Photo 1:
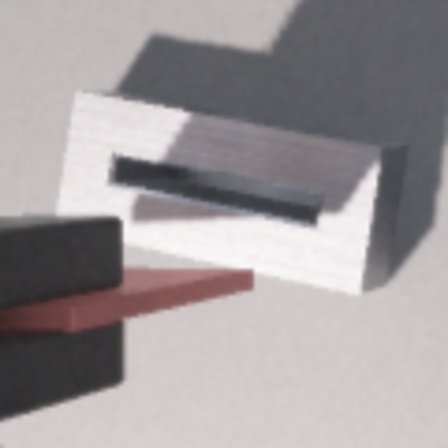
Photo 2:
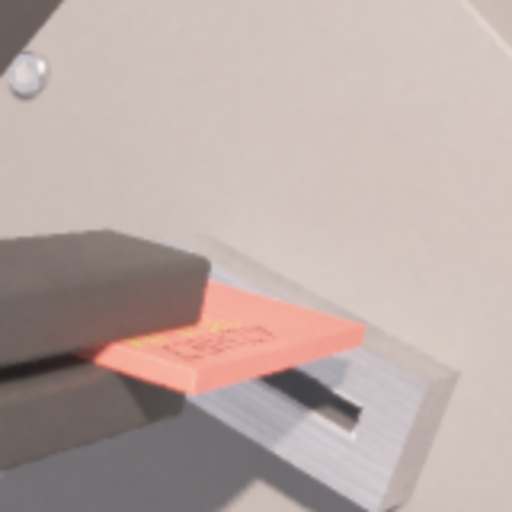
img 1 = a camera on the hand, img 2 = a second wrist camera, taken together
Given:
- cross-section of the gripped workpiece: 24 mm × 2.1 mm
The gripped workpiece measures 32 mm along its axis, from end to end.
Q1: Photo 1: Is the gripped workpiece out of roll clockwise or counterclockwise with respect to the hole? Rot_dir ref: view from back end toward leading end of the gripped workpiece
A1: Counterclockwise
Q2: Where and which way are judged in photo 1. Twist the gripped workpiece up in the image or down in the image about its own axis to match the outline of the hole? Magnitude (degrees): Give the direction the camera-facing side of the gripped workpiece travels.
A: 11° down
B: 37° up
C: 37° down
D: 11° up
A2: A
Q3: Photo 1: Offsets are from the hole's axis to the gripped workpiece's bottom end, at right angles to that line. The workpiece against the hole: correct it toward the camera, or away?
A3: toward the camera
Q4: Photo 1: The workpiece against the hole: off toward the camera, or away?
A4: away
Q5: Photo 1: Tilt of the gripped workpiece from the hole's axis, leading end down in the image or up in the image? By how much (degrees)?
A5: 1° down
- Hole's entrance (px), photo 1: x=212, y=189
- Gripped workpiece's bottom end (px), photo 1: x=153, y=277
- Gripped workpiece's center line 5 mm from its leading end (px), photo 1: x=126, y=282
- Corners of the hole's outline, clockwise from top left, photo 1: x=115, y=155, x=319, y=195, x=314, y=224, x=110, y=182
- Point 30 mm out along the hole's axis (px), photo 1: x=60, y=207
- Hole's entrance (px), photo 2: x=266, y=369
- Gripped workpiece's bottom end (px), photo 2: x=265, y=306
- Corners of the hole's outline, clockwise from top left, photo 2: x=186, y=308, x=360, y=408, x=350, y=435, x=177, y=333
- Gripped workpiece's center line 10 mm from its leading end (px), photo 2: x=215, y=317
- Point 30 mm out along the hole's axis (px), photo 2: x=93, y=410
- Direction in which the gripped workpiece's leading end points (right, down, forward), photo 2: [0.35, 0.07, 0.93]
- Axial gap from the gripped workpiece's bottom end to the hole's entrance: 7.9 mm
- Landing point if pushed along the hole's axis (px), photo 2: x=304, y=300
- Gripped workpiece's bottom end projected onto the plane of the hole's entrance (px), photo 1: x=189, y=269
